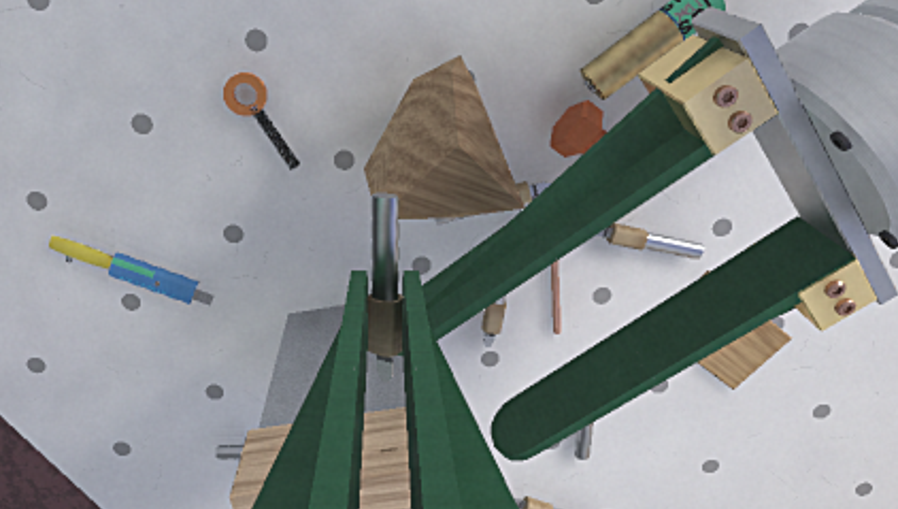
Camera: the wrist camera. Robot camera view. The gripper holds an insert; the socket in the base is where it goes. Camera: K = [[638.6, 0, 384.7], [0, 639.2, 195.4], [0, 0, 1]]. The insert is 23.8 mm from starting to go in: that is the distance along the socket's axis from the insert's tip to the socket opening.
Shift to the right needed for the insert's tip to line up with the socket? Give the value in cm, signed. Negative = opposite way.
-0.27
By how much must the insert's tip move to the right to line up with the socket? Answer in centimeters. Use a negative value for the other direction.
-0.27
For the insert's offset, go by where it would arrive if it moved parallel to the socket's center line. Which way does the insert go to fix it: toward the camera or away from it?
Away from the camera, 3.9 mm.
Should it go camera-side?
No.
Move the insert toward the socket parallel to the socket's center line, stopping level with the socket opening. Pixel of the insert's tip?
(400, 458)
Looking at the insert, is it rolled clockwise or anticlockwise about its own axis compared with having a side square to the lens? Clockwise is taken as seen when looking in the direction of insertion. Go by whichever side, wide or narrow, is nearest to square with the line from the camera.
clockwise
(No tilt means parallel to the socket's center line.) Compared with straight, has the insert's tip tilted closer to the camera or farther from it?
Closer to the camera.
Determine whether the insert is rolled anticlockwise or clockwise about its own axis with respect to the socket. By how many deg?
Hard to tell from this view: probably between 61.0° clockwise and 20.0° clockwise. A closer look or another angle would help.
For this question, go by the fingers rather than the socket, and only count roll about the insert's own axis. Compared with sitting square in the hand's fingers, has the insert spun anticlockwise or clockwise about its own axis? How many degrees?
Can't tell exactly from this view: somewhere between 45.0° clockwise and 4.0° clockwise. I'd look again from closer, or from another side.
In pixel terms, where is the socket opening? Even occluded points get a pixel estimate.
(388, 450)
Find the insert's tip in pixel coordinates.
(384, 381)
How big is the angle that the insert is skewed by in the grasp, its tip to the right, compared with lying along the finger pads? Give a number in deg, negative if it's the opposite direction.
0.0
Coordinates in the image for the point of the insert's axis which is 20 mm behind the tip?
(384, 305)
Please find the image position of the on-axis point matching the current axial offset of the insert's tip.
(372, 374)
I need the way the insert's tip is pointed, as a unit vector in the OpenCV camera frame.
[0.00, 0.97, 0.24]
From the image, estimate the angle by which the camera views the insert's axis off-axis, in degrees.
60.1
